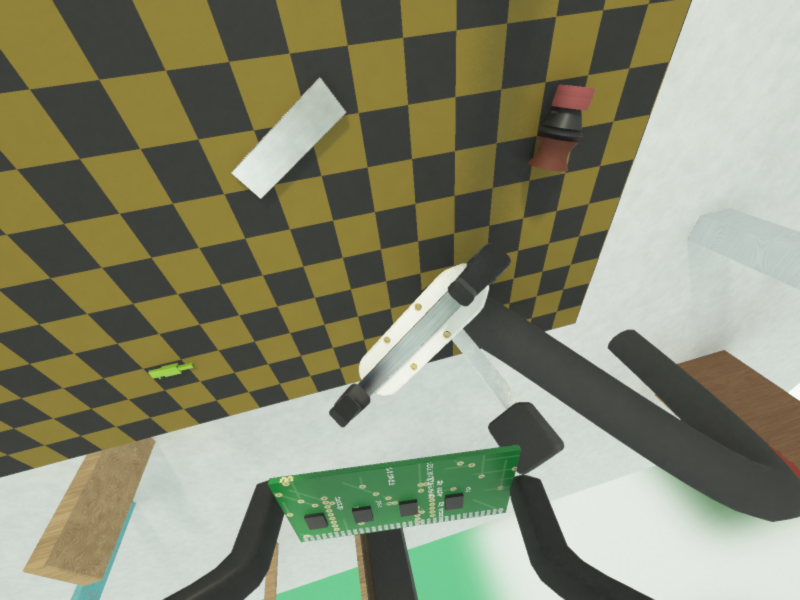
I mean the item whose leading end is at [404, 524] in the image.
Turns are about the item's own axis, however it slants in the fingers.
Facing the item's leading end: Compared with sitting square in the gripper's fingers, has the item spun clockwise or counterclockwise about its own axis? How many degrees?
Clockwise, 5°
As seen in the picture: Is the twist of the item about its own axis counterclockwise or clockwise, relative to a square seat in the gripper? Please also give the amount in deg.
Counterclockwise, 5°
